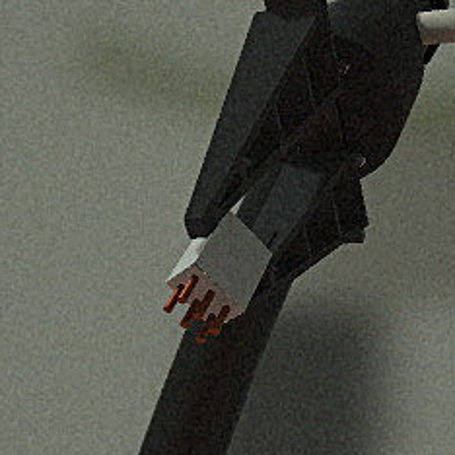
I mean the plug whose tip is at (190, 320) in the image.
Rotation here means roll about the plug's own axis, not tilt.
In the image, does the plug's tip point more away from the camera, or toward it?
toward
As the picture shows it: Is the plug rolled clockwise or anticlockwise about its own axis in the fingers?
anticlockwise
